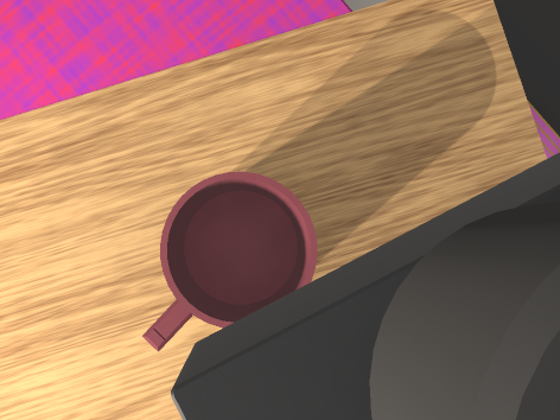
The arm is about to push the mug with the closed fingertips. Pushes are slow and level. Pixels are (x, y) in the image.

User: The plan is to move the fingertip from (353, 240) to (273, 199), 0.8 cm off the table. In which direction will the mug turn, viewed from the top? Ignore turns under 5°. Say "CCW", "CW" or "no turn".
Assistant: CCW

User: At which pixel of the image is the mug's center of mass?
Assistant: (232, 256)

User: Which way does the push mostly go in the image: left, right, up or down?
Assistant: left
